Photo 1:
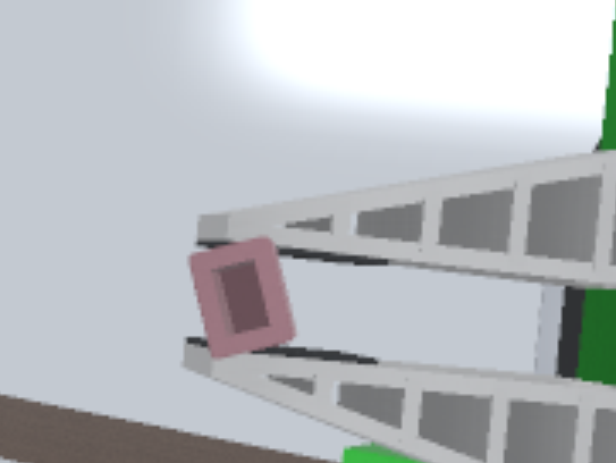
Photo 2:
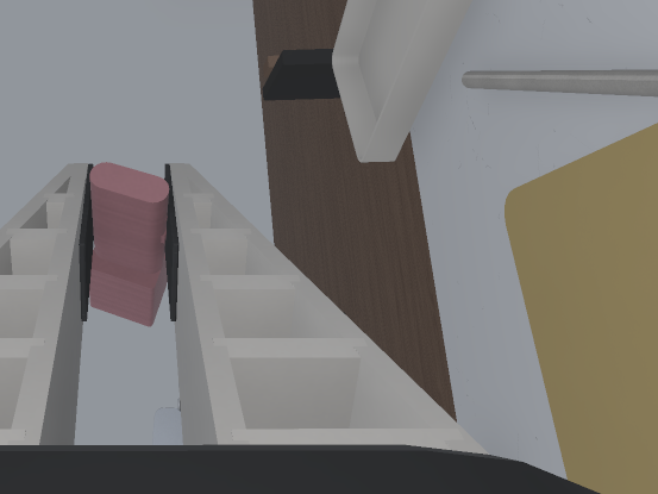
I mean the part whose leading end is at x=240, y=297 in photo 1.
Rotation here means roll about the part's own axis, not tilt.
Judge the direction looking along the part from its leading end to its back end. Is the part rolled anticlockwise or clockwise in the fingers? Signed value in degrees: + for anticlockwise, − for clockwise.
19.9

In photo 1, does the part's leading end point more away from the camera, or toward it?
Toward
